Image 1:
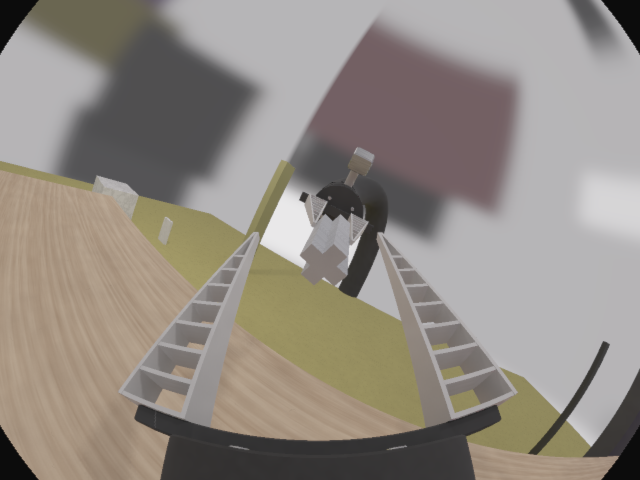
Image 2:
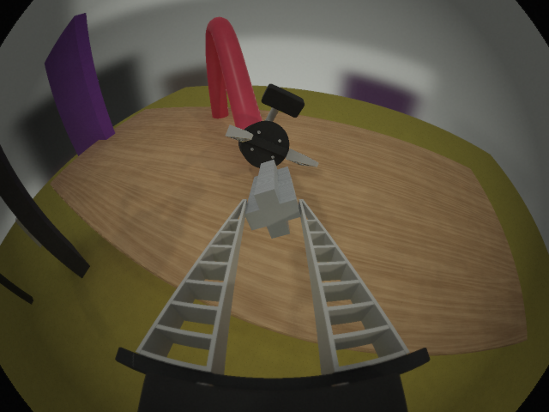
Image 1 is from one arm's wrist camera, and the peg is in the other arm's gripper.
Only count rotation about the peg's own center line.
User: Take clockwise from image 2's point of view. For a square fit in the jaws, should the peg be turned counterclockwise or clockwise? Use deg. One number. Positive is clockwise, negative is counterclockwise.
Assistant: 18
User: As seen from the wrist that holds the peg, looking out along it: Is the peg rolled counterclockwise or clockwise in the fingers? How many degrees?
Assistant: 18° counterclockwise
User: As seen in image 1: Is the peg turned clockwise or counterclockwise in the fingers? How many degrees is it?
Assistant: 18° clockwise
